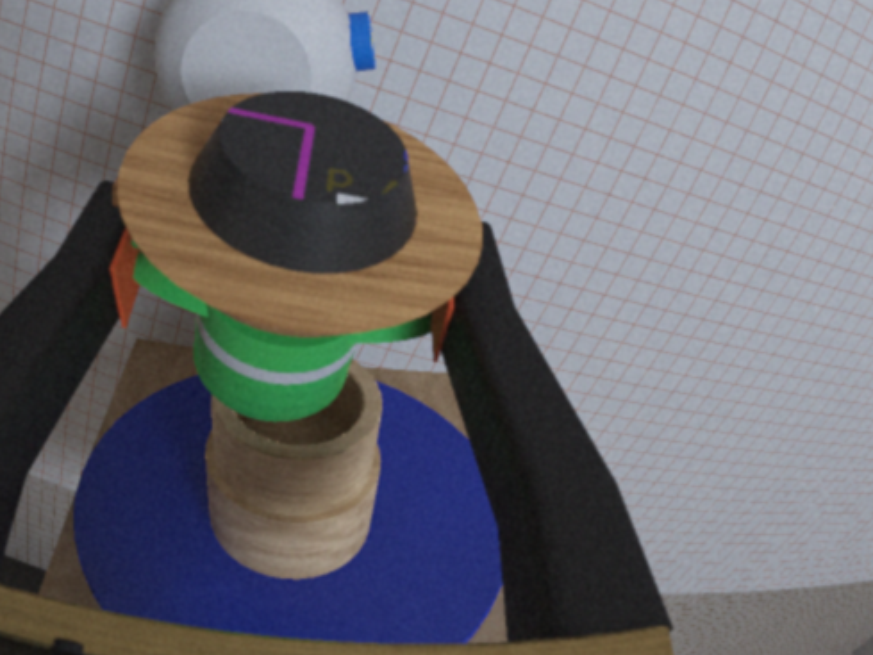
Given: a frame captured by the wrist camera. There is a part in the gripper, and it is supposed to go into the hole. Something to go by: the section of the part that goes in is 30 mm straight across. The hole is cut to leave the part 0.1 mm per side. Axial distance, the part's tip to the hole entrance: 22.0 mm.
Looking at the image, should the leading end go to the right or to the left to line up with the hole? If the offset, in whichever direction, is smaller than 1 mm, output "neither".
right
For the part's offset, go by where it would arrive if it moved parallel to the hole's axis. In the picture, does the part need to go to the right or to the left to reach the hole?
It needs to go to the right.
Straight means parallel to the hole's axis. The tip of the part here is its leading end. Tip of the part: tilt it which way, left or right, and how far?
6° to the right
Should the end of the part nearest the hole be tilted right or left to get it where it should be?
right
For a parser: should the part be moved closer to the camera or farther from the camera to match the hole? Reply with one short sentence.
It should be moved farther from the camera.
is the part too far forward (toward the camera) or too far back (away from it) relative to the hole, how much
too far forward, 13.2 mm
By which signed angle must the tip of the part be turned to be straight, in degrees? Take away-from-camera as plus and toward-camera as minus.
-9°
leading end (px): (270, 361)
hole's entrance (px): (297, 394)
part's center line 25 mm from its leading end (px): (287, 273)
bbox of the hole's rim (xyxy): [230, 351, 362, 443]
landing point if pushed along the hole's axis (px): (267, 435)
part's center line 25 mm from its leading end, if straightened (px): (274, 257)
